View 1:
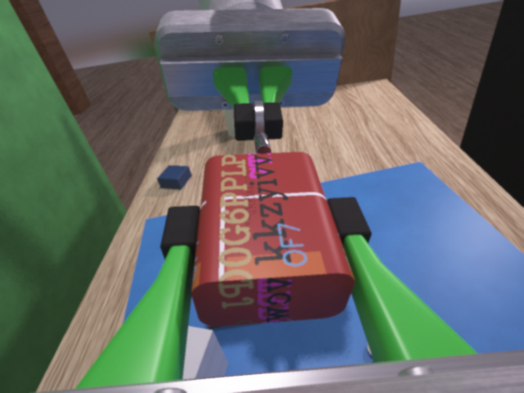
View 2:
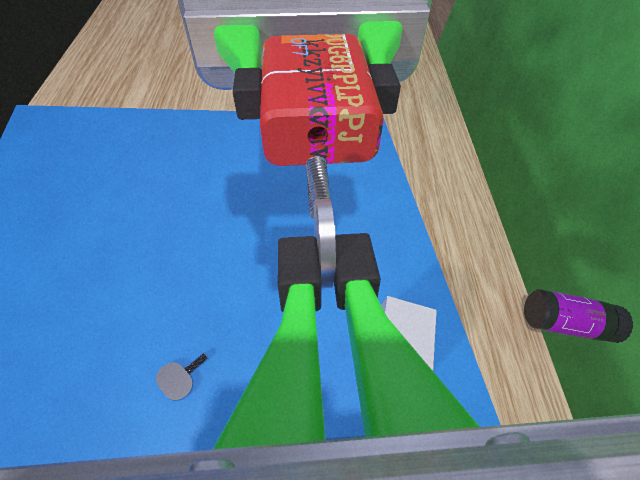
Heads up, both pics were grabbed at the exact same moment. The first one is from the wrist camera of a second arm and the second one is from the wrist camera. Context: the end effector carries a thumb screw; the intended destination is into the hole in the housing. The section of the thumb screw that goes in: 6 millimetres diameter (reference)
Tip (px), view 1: (263, 152)
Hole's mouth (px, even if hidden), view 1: (262, 170)
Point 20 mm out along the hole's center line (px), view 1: (258, 140)
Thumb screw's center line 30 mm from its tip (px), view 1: (258, 129)
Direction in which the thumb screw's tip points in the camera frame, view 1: [0.08, 0.49, -0.87]
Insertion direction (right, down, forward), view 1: [0.08, 0.67, -0.74]
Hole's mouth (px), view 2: (318, 135)
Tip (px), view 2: (316, 162)
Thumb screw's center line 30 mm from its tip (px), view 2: (324, 260)
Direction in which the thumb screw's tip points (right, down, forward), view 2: [-0.08, -0.90, 0.43]
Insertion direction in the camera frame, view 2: [-0.08, -0.78, 0.62]
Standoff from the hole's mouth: 12.0 mm
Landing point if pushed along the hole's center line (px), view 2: (313, 136)
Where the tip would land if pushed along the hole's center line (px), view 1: (266, 171)
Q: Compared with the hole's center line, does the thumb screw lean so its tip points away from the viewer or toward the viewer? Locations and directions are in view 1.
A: Toward
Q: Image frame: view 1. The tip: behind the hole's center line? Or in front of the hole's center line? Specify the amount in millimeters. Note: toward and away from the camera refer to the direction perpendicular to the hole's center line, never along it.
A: Behind, 0.5 mm
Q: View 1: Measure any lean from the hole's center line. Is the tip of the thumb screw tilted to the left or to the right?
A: The tip is tilted to the right.
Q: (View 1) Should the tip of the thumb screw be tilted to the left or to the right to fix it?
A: The tip should be tilted to the left.
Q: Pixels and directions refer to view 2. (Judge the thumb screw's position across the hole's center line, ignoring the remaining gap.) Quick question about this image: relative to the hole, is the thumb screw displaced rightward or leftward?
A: It's displaced leftward.
